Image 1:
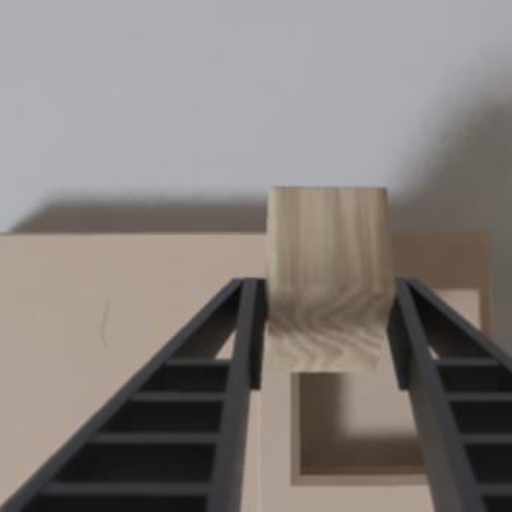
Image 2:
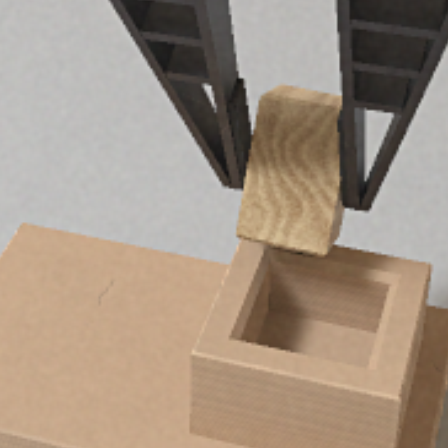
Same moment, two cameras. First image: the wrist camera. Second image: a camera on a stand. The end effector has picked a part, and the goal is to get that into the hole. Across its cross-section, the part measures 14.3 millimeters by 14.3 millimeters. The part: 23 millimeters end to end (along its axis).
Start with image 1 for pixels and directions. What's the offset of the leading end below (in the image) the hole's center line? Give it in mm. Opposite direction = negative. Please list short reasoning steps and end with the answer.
Leading end at (318, 324), hole at (370, 402)
Gap along the axis ≈ 3.2 mm
Pushed straight in, it lands at (317, 324)
Its miss has a component of 78.1 px toward the top of the picture
Scale that way ≈ 7.46 px/mm
Offset = 78.1 / 7.46 = 10.5 mm
Final answer: -10.5
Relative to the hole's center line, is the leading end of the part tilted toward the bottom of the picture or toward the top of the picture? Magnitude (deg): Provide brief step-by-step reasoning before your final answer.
Leading end at (318, 324)
20 mm back along its center line: (328, 249)
If it were straight, that would be at (325, 322)
The difference has a component of 74.0 px toward the top of the picture
At about 8.53 px/mm, that's 74.0 / 8.53 = 8.7 mm
Its back end leans asin(8.7 / 20) = 26° that way, so its leading end points toward the bottom of the picture
Final answer: Down, 26°
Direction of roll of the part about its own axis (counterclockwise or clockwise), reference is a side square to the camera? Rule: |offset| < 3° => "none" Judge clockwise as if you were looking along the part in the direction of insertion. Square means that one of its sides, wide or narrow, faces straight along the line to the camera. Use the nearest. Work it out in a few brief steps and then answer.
Across its leading end, its midline runs from (269, 324) to (366, 324)
Square to the camera, that would run from (270, 317) to (366, 331)
So it's rolled about 9° counterclockwise
Final answer: Counterclockwise
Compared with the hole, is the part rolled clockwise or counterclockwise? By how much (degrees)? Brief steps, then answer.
Across its leading end, its midline runs from (269, 324) to (366, 324)
Matched to the hole, that would run from (269, 324) to (366, 324)
So it's rolled about 0°
Final answer: 0°
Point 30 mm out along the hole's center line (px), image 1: (396, 418)
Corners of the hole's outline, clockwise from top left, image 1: (299, 331), (439, 330), (443, 475), (300, 476)
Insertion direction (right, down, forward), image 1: [-0.02, 0.16, 0.99]
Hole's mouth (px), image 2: (317, 305)
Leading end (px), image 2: (288, 238)
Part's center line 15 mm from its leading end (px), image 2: (304, 147)
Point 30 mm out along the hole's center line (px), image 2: (330, 145)
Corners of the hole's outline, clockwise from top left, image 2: (271, 254), (390, 278), (368, 362), (239, 334)
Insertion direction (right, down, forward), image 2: [-0.01, 0.83, 0.55]
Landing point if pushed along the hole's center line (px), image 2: (287, 253)
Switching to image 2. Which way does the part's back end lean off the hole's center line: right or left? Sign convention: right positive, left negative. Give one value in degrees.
6
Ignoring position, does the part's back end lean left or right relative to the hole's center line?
Right
